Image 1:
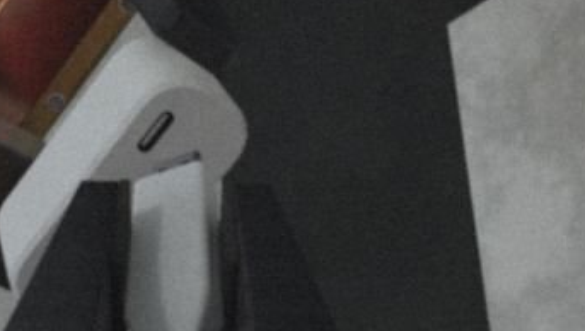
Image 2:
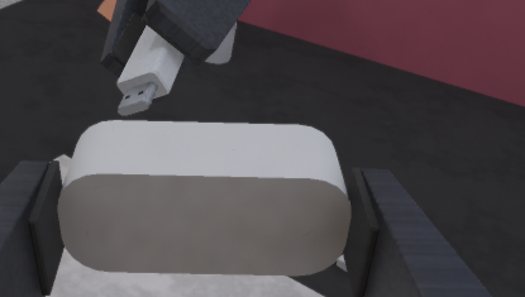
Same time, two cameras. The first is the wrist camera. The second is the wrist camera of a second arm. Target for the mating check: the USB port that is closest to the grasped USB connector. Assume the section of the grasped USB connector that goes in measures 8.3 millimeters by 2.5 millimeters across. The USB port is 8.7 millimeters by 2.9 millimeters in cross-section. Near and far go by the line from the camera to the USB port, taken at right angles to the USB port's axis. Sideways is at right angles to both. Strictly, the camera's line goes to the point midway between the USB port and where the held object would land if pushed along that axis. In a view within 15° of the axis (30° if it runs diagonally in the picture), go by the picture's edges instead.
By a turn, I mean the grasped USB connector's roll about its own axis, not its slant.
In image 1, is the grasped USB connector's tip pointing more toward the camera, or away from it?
away
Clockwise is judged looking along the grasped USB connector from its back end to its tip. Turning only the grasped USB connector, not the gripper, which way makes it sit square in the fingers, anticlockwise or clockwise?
clockwise
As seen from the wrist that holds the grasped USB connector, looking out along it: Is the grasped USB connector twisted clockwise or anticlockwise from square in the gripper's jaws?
anticlockwise
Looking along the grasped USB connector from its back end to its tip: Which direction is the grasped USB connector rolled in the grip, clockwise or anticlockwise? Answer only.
anticlockwise
